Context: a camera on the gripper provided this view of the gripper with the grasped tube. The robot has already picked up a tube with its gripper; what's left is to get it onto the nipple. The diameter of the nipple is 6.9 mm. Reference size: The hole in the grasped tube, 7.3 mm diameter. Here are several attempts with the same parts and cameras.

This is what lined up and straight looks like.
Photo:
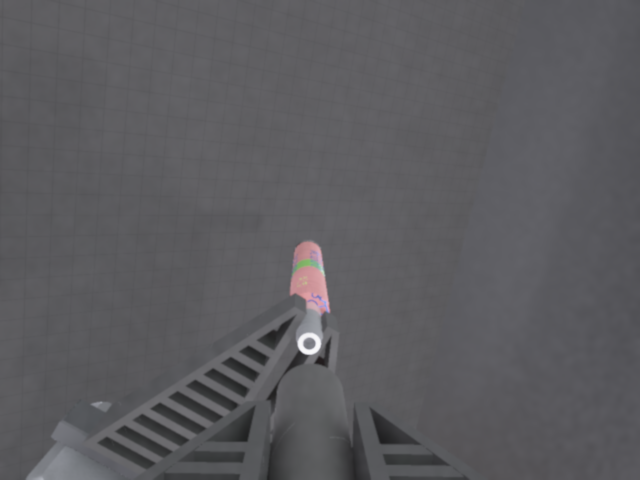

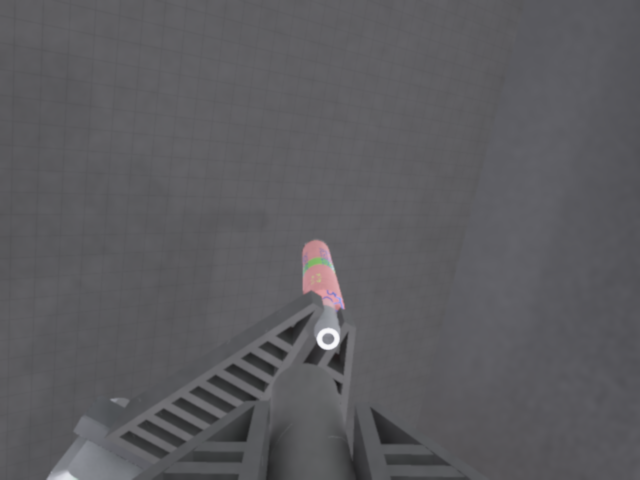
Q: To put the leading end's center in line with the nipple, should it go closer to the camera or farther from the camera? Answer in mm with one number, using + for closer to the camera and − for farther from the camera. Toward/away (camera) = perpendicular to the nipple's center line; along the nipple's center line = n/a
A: -1

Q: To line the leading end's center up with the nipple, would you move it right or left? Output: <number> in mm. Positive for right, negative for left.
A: +6

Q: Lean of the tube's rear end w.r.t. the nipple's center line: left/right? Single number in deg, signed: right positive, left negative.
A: +2
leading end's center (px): [304, 394]
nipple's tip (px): [328, 338]
